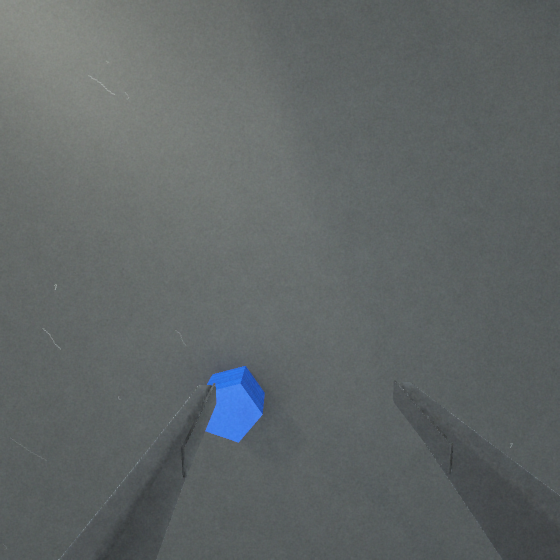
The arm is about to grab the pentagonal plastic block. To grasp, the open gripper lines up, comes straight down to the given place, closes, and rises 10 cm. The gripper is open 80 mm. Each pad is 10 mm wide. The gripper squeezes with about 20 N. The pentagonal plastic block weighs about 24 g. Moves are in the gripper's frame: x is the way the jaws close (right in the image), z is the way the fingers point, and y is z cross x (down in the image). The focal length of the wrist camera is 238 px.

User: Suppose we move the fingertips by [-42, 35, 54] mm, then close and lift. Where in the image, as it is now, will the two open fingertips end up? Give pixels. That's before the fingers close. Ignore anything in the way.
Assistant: [177, 396] and [293, 394]

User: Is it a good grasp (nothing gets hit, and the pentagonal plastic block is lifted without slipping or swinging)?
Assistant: Yes.

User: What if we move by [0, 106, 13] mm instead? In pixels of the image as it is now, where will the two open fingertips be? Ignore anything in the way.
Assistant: [230, 557] and [373, 555]

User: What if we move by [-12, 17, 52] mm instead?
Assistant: [219, 371] and [337, 370]
